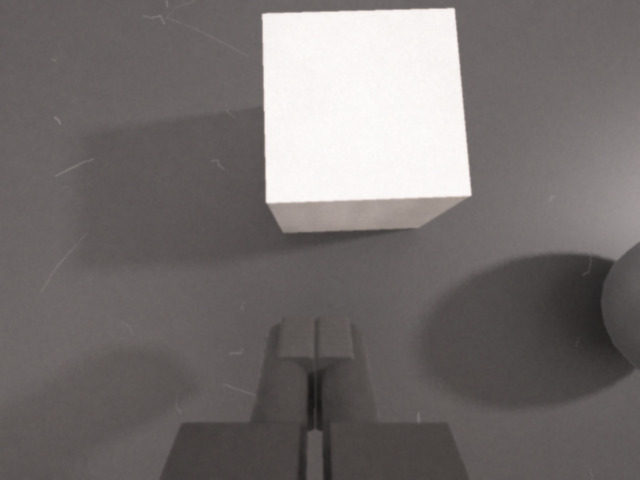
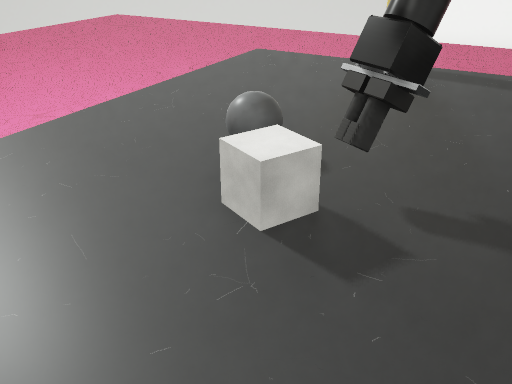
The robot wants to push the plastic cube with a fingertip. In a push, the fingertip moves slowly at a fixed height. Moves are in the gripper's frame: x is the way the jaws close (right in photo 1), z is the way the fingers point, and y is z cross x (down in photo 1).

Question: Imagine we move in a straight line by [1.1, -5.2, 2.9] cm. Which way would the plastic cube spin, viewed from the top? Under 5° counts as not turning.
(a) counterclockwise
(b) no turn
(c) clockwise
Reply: b

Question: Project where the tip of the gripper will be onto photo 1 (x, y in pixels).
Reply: [348, 169]
